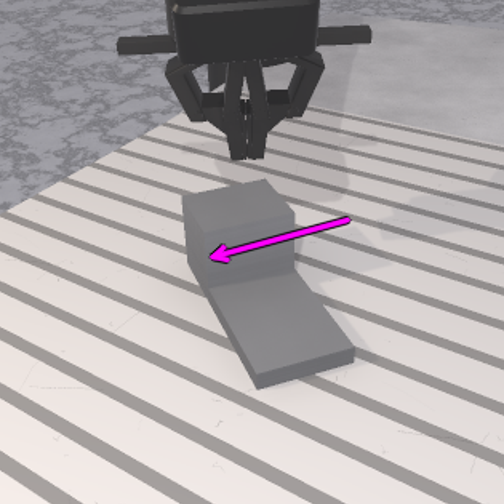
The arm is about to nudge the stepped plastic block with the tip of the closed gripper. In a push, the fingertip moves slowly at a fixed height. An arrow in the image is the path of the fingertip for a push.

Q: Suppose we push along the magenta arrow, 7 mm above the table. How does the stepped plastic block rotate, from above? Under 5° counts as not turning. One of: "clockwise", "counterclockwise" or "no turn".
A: counterclockwise
